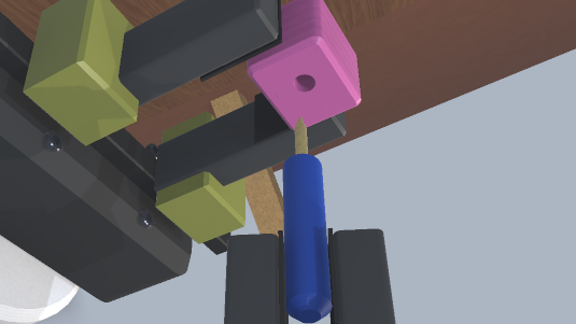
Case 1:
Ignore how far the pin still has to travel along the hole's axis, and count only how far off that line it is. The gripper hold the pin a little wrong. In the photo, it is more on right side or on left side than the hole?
Left side
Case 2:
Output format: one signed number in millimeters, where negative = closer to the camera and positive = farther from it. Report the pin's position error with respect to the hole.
1.3
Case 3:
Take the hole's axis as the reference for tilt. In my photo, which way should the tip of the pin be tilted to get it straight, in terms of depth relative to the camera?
Toward the camera
